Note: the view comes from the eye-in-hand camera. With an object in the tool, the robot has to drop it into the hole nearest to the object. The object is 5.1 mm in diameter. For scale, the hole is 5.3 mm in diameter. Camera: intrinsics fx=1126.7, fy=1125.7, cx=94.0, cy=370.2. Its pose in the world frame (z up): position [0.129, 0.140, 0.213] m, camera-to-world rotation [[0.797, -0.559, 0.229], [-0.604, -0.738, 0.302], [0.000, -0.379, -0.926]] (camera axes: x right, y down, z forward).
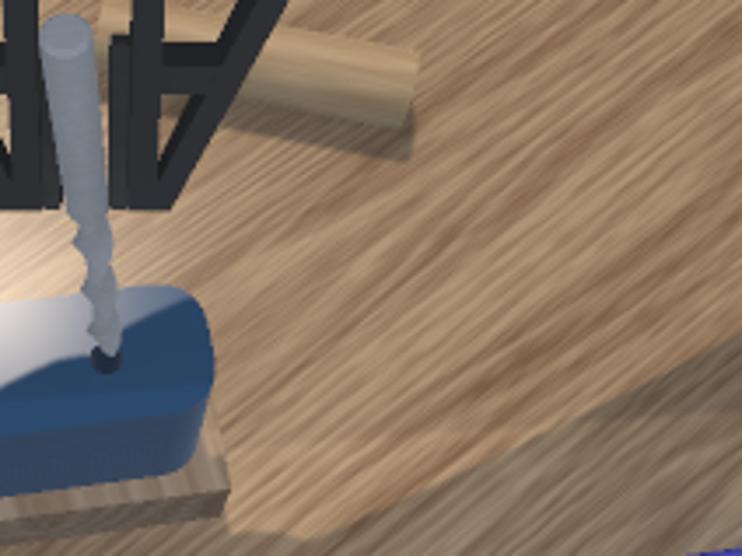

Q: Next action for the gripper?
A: Tilt the object's back end 4° right, pivoting on its bottom. Move the object 1 mm farther from the camera. Then guide it straight in.

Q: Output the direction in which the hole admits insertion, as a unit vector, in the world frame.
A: [0.00, 0.00, -1.00]

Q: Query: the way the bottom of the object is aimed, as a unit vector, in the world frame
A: [0.04, -0.05, -1.00]

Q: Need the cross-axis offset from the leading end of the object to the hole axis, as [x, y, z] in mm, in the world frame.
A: [1.0, 1.0, 0.0]

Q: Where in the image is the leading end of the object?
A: [105, 342]

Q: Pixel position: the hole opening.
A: [106, 358]

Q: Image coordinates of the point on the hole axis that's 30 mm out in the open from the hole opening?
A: [108, 269]

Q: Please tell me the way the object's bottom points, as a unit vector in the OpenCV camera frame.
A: [0.06, 0.39, 0.92]

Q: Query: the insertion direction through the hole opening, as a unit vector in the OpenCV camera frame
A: [0.00, 0.38, 0.93]

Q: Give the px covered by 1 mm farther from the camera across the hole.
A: 5.9

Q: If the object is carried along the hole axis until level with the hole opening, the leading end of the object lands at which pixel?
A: [105, 366]
